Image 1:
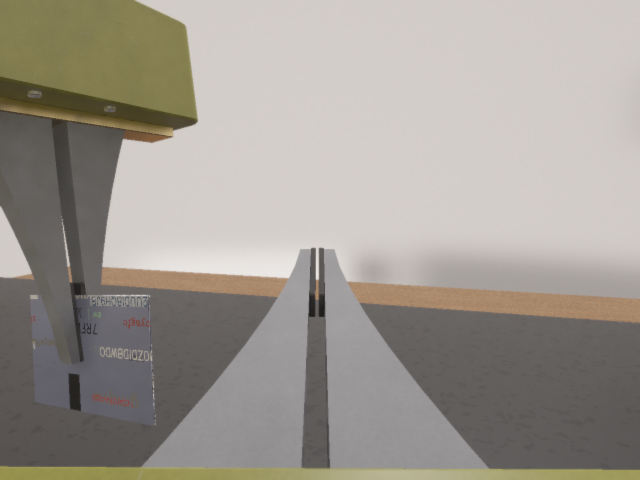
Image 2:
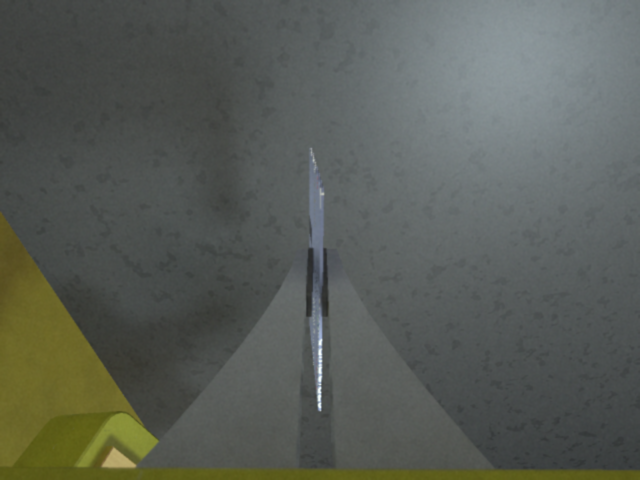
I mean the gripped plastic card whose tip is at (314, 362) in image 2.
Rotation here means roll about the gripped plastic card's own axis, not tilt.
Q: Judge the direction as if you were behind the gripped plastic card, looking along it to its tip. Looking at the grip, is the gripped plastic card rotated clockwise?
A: No
